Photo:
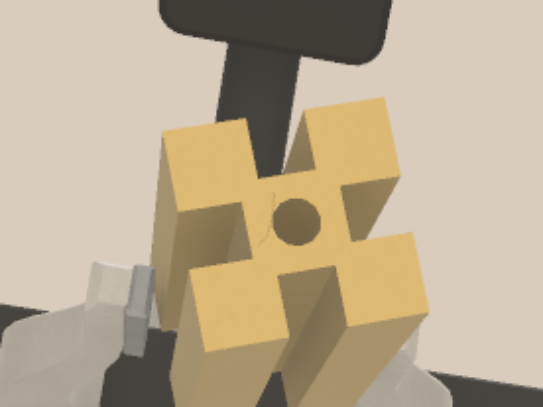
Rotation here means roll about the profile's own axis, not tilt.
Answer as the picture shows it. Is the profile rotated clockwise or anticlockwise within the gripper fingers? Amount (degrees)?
Anticlockwise, 19°
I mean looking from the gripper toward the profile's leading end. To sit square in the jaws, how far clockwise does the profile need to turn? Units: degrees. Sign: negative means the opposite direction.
-19
